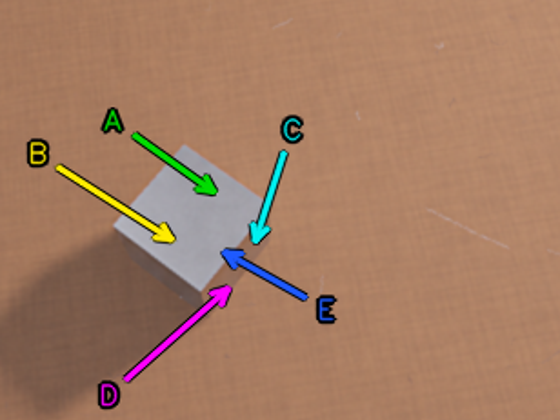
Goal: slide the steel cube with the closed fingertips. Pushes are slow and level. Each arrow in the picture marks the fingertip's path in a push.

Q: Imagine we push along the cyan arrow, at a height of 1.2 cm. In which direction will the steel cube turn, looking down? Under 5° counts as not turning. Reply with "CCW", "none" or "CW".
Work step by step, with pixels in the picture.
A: The push goes from [283, 153] to [255, 240].
In the picture, it goes mostly down.
The center of mass is at [196, 233]. Projected to the push's height, it's at [198, 239].
The push's line passes right of the center of mass.
Pushing down, right of the center of mass, turns it clockwise.
Answer: CW
